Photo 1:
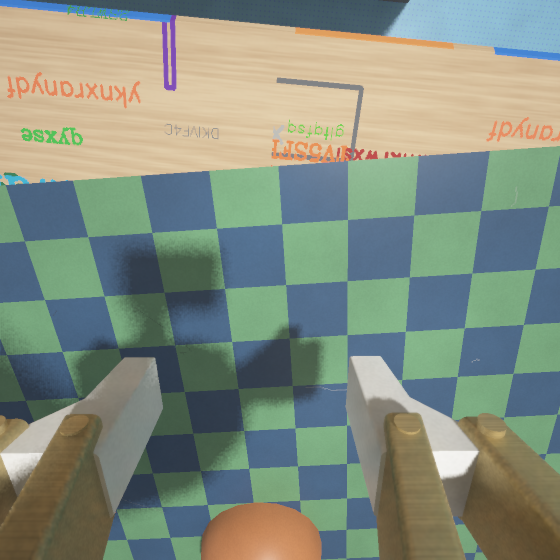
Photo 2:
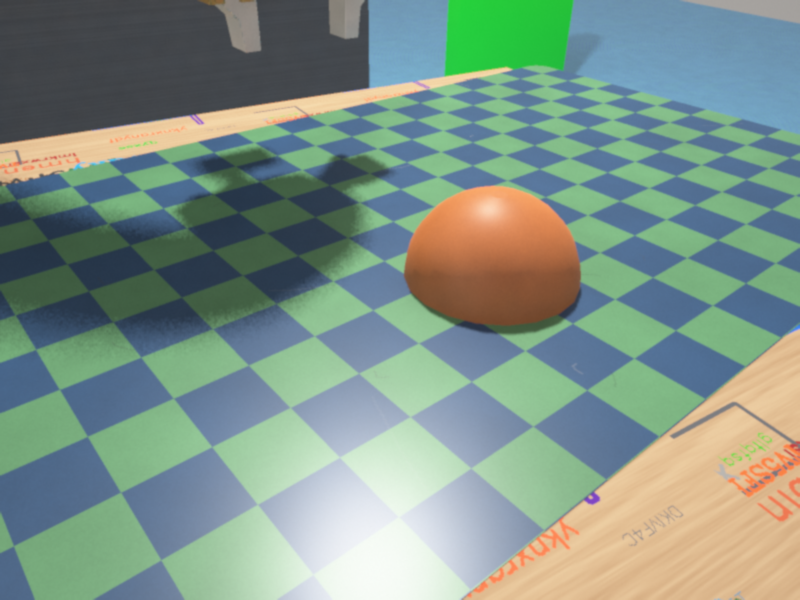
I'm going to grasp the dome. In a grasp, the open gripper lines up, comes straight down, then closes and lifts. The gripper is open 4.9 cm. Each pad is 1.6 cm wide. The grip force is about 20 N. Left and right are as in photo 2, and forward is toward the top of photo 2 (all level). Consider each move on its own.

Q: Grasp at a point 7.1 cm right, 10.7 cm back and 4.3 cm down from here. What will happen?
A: It slips out as the fingers close.

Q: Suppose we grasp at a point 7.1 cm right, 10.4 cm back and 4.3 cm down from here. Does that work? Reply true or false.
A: false
